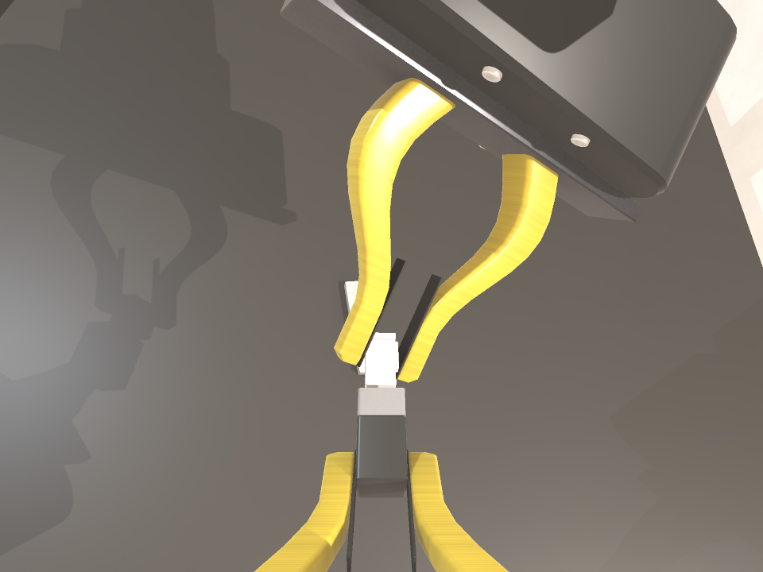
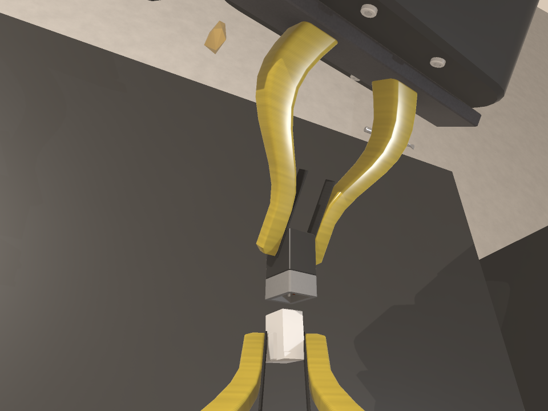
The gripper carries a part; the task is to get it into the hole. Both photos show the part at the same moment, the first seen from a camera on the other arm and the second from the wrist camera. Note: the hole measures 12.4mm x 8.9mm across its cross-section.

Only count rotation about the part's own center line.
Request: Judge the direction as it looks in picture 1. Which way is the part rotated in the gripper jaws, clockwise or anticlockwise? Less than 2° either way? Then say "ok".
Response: anticlockwise
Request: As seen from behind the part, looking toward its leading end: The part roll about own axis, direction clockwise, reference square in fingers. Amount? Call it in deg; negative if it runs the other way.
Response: 32
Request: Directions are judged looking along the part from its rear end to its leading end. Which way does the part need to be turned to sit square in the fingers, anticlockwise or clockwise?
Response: anticlockwise
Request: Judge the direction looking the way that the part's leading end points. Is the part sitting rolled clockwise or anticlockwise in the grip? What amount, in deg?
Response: clockwise, 32°
